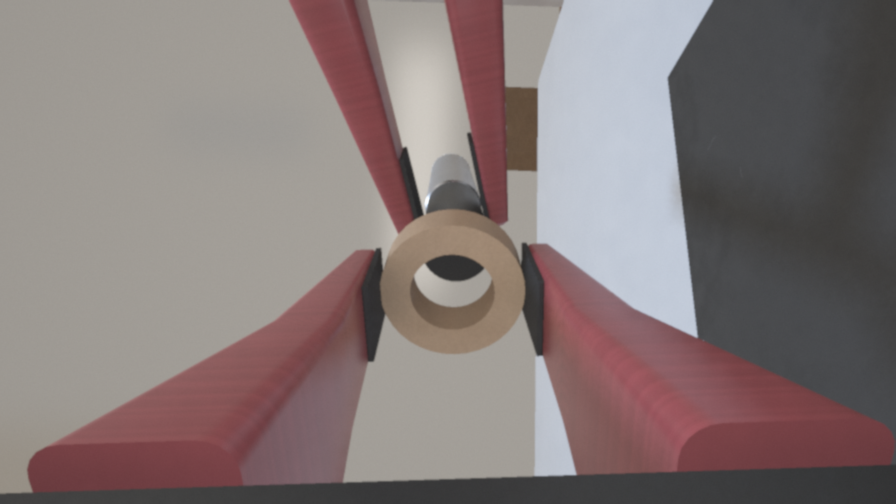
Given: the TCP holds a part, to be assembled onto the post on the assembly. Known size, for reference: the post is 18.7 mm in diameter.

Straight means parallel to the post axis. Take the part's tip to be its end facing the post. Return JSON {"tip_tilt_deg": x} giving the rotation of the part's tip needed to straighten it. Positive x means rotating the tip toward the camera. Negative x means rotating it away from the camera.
{"tip_tilt_deg": -7.9}
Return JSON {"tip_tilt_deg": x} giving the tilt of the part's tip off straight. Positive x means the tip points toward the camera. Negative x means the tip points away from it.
{"tip_tilt_deg": 7.9}
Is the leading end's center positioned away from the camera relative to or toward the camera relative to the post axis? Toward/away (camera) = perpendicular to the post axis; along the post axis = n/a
Away
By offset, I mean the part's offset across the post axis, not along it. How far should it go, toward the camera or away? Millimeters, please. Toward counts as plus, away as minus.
+6 mm
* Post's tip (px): (456, 247)
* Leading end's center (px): (453, 272)
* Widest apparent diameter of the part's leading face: 134 px
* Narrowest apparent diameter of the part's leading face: 120 px
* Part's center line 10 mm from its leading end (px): (452, 290)
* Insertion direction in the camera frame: [0.00, -0.27, 0.96]
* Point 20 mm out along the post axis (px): (458, 270)
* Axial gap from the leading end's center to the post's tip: 4 mm
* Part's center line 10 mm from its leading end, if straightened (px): (453, 285)
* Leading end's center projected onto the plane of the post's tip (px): (452, 268)
